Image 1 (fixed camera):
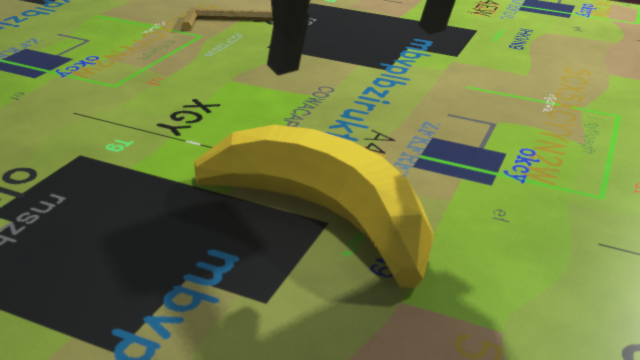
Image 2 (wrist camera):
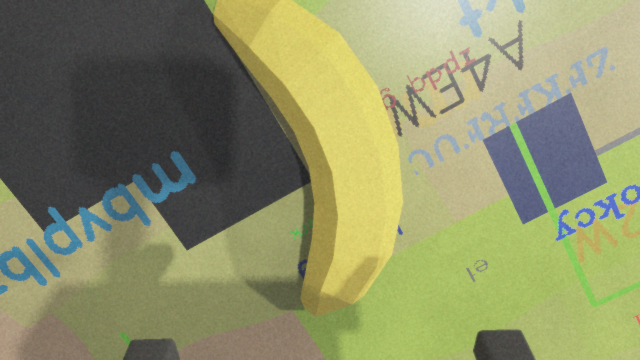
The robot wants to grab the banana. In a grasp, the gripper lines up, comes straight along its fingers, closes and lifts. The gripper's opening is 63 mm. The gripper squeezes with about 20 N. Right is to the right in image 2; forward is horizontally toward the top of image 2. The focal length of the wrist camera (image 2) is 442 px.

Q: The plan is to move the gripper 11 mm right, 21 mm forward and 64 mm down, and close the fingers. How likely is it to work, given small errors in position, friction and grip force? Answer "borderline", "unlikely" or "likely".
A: borderline

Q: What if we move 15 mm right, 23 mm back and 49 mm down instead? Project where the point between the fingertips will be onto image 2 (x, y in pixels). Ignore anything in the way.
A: (368, 309)

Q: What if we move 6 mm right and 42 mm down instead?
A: (342, 255)
